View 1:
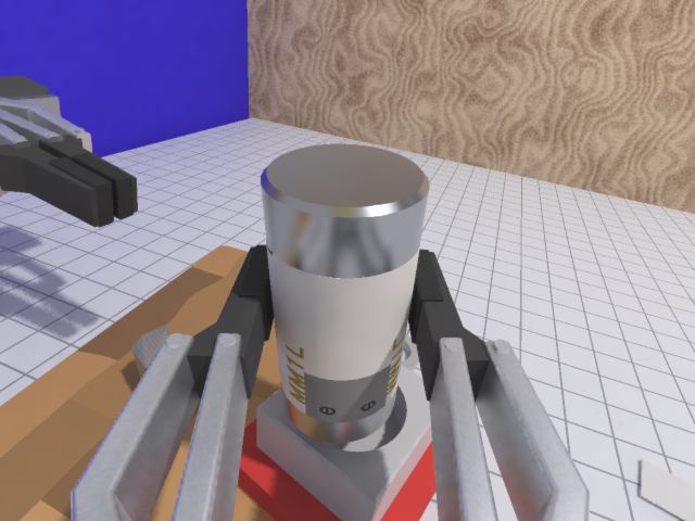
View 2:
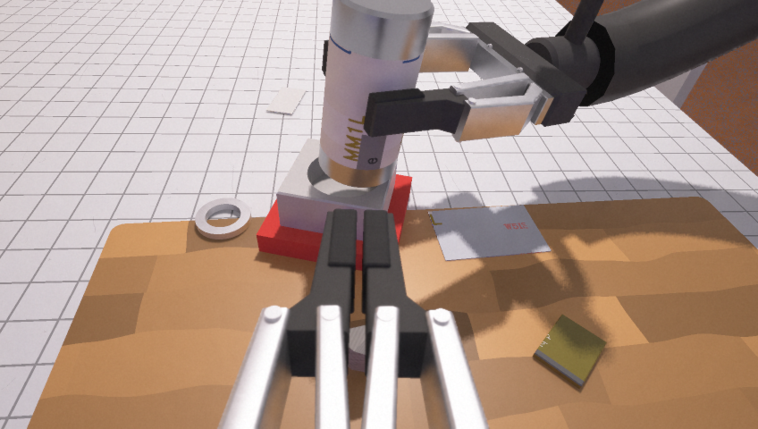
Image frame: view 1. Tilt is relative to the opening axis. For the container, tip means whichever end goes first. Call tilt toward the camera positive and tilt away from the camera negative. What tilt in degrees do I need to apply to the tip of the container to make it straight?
+5°

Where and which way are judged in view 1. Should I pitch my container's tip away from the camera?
No.

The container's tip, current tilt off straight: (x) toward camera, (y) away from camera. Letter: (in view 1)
y

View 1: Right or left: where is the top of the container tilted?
left

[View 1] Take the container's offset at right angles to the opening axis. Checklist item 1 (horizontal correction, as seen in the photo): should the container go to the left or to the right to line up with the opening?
Right

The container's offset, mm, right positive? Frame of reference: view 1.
-7.7 mm

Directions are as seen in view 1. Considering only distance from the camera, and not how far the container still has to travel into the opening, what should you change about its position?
Move it farther from the camera
